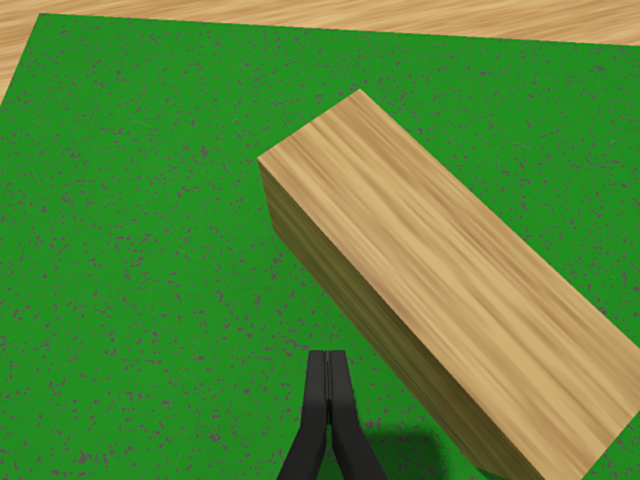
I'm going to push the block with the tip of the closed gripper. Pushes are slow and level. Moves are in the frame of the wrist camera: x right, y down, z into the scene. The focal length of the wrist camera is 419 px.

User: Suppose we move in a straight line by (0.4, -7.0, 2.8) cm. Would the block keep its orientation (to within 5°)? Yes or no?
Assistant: No
